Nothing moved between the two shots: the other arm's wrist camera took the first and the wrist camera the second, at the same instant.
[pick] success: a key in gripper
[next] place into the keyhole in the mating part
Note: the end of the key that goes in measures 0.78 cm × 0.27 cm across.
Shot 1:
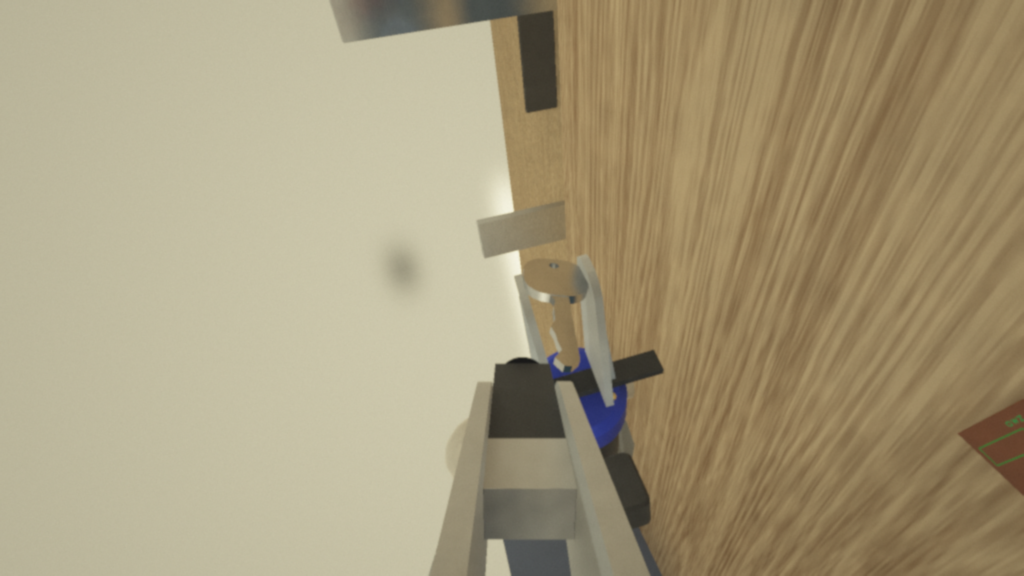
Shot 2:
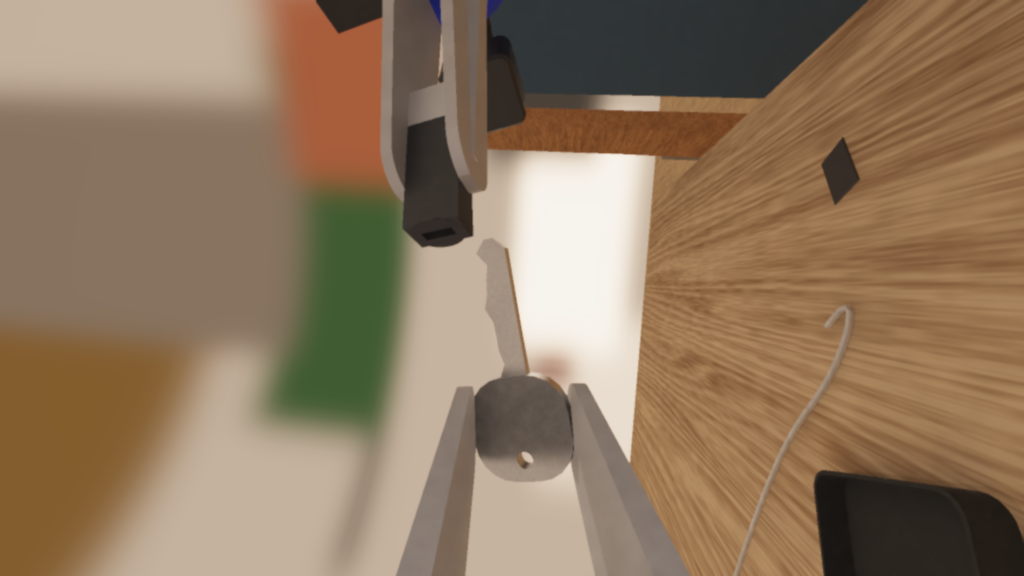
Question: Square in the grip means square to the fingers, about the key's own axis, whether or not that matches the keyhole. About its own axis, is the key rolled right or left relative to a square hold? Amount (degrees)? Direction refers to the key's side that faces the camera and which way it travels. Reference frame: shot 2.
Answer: 21° left
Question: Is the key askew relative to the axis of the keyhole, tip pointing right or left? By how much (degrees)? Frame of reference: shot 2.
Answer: 8° left
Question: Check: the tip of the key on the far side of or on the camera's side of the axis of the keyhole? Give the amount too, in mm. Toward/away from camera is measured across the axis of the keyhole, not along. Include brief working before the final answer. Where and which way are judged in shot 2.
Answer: Shot 2: tip at (489, 239), keyhole at (438, 233)
Shot 1: tip at (567, 369), keyhole at (522, 379)
Let g be the gap along the axis, d the offset away from shot 2's camera, and s the offset to the right in shot 2
s ≈ 12.8 mm
In shot 2 it looks 1.0 mm out along the axis: 0.85 g + 0.53 d - 0.04 s = 1.0
In shot 1 it looks 2.3 mm out along the axis: 0.45 g + 0.84 d + 0.29 s = 2.3
Solving: g = 4.2 mm, d = -4.0 mm
So: 4.0 mm to the camera's side
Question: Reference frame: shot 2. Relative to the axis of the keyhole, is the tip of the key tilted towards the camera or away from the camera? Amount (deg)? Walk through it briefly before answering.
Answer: If it were straight, the key would be seen about 59° from end-on
It's seen about 79° from end-on
Its tail end leans 79 - 59 = 20° away from the camera, so its tip points towards the camera
So: 20° towards
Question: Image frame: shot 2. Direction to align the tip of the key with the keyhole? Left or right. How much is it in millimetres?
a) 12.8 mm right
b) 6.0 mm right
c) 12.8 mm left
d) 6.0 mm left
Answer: c
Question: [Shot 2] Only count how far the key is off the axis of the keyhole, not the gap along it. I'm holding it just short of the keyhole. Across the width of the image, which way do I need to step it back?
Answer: To the left.
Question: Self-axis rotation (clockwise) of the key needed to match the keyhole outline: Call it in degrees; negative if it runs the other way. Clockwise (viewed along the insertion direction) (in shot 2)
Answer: 6
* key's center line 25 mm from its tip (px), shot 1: (559, 315)
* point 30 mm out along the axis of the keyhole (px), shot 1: (520, 340)
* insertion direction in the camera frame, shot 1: [0.00, 0.24, -0.97]
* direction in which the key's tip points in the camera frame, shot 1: [-0.01, 0.58, -0.82]
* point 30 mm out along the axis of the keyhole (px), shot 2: (437, 346)
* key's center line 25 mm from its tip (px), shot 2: (506, 338)
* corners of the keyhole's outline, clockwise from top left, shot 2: (421, 234), (451, 227), (456, 233), (427, 240)
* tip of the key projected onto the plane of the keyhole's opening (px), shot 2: (489, 225)
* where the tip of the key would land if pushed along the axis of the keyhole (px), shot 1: (569, 375)
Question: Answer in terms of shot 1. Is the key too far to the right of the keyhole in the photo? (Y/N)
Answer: Y
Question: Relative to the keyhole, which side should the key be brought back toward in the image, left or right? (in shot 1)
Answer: Left
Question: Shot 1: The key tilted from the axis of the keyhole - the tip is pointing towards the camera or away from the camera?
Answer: away
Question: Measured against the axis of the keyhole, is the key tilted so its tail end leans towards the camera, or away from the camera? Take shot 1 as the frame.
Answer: towards
